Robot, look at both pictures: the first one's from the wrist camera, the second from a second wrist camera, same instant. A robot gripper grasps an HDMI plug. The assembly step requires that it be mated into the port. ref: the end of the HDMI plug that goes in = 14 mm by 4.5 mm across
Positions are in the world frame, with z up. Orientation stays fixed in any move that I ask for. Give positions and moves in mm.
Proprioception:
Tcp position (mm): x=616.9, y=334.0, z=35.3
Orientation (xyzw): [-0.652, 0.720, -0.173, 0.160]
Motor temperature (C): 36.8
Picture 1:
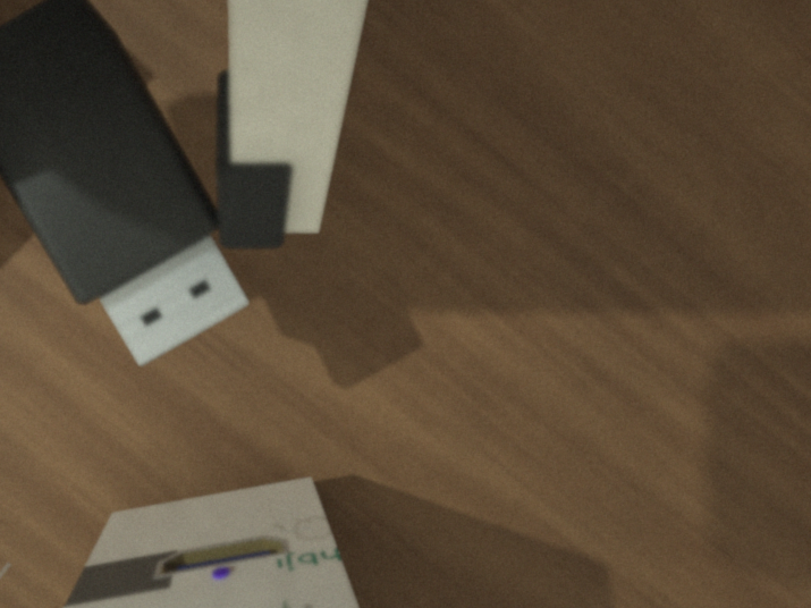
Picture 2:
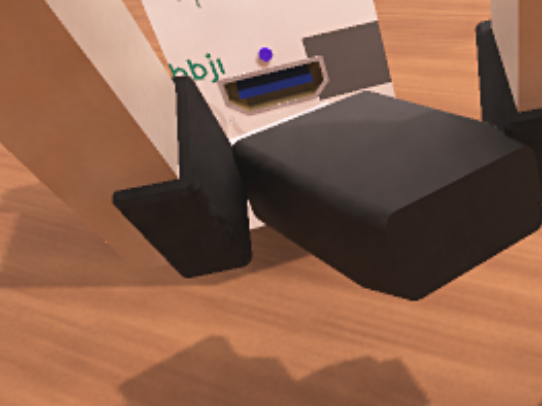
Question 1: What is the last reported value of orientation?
[-0.652, 0.720, -0.173, 0.160]
